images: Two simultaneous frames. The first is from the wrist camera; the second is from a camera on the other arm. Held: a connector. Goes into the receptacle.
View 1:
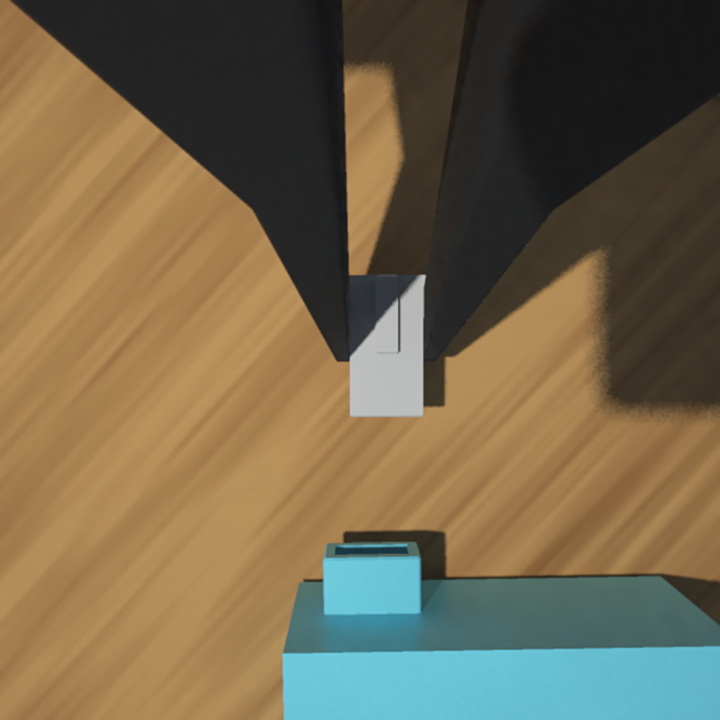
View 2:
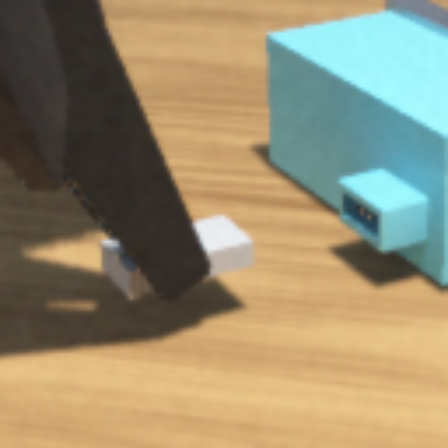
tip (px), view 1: (385, 415)
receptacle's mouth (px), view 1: (371, 549)
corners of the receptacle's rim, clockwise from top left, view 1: (335, 545), (406, 544), (408, 553), (334, 554)
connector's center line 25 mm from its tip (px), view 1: (386, 277)
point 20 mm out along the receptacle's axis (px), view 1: (369, 441)
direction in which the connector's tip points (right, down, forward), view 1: [0.00, 1.00, 0.05]
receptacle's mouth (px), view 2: (359, 215)
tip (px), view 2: (239, 239)
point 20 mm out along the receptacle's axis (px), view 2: (268, 239)
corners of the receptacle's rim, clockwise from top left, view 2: (342, 191), (377, 215), (377, 241), (342, 215)
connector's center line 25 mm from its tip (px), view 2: (115, 270)
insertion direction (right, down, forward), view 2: [0.88, -0.21, 0.43]
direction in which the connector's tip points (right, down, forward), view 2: [0.89, -0.21, 0.42]
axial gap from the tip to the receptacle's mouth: 24.7 mm
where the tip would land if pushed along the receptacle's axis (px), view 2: (352, 211)
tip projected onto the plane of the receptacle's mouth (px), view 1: (387, 549)
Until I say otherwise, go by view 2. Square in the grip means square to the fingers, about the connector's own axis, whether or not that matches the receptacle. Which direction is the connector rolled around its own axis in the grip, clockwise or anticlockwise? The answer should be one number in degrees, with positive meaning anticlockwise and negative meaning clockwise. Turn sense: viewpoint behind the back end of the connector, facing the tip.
0
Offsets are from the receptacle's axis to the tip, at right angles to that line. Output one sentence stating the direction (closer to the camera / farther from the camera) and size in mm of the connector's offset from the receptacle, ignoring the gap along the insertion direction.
The connector is 2.7 mm farther from the camera.
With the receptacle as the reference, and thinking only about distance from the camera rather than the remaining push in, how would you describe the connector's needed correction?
Closer to the camera
